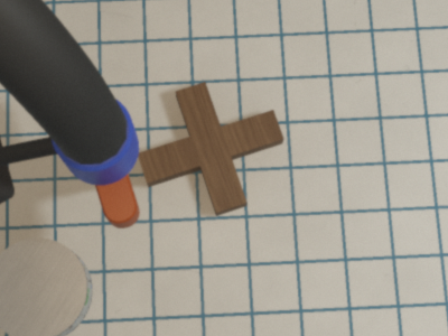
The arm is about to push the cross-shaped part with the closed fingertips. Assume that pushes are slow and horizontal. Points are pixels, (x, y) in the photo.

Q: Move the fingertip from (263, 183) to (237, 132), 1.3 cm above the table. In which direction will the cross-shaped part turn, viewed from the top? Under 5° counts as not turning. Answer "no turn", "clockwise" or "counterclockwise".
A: counterclockwise
